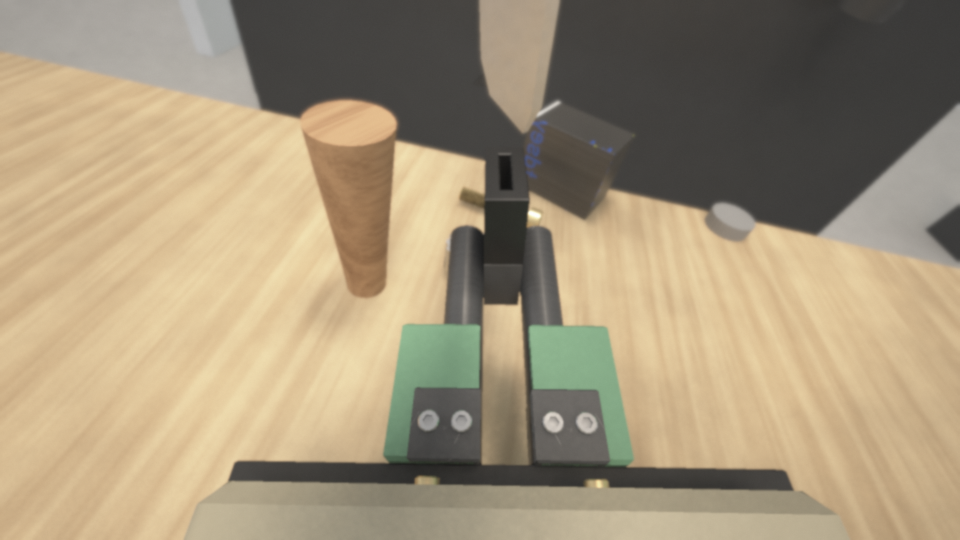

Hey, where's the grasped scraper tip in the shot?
[508, 112]
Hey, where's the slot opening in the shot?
[505, 170]
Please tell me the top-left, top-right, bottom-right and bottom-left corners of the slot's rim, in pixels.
[499, 153], [510, 153], [513, 189], [500, 189]
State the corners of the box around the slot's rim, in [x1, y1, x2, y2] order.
[499, 153, 513, 189]
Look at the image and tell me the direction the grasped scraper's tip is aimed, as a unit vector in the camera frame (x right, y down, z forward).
[0.03, 0.38, 0.92]
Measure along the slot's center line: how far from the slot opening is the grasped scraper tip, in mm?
25.0 mm
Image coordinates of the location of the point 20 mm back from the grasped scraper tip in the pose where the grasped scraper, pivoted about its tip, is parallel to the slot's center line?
[514, 1]
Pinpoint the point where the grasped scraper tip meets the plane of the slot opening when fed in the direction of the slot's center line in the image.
[503, 206]
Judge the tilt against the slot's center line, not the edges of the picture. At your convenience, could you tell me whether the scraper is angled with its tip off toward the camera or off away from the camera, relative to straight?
Away
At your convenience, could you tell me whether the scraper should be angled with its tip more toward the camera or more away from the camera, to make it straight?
Toward
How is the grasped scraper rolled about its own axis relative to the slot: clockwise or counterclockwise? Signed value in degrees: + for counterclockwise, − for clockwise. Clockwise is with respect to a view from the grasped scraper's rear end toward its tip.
33
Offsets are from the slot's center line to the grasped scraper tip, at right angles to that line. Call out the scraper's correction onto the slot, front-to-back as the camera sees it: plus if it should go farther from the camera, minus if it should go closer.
+16.5 mm
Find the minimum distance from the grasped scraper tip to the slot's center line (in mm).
16.5 mm
